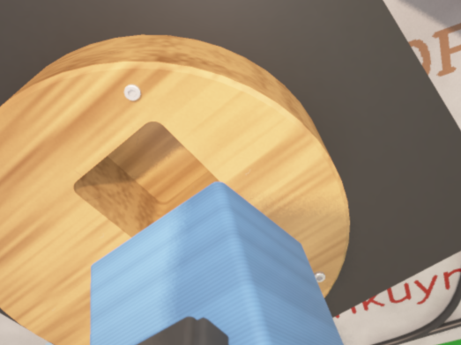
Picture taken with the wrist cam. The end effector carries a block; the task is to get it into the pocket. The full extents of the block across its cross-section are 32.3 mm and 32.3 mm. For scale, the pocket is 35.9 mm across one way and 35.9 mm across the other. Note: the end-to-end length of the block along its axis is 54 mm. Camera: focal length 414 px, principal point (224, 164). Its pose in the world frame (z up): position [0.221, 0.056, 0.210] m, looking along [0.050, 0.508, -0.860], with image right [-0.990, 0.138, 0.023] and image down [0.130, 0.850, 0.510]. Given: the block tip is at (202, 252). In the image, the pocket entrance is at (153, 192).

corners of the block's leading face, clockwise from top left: (93, 263), (216, 180), (297, 243), (192, 304)
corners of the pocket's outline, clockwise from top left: (68, 187), (154, 116), (236, 197), (153, 255)
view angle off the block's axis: 56.9°
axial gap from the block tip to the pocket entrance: 39.7 mm
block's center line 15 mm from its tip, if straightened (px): (200, 311)
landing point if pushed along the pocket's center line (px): (205, 158)
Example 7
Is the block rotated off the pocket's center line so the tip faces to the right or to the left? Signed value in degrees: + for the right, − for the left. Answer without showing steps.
-13.4
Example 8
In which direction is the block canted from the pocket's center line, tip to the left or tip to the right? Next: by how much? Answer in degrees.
left, 13.4°
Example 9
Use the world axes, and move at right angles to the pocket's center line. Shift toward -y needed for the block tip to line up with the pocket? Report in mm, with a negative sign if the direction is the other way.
-9.7
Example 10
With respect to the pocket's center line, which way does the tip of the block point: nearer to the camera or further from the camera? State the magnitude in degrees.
nearer, 11.9°
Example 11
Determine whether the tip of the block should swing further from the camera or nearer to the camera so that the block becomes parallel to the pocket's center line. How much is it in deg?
further, 11.9°
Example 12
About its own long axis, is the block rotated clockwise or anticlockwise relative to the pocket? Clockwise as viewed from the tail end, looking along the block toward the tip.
clockwise
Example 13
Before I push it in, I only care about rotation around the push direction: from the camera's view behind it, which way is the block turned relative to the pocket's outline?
Clockwise
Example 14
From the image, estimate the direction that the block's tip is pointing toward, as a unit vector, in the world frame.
[0.16, -0.26, -0.95]
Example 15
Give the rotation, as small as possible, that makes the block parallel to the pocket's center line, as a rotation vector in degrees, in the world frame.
[15, 9, 0]
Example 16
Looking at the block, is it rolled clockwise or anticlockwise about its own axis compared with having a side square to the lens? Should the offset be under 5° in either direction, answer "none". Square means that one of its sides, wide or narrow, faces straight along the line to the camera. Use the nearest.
anticlockwise
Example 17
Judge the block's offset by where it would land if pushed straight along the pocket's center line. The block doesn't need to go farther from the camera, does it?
Yes, it does.
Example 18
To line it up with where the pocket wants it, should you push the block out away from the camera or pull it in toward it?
Push out
